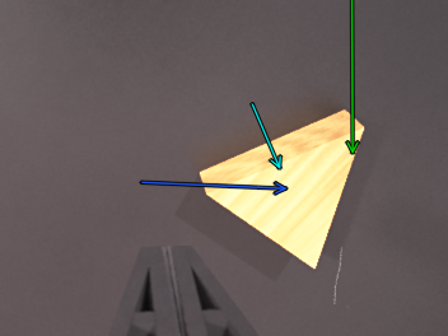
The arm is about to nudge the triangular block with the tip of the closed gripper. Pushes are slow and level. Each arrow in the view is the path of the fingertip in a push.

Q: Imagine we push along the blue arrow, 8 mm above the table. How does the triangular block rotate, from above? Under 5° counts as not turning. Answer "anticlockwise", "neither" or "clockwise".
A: neither
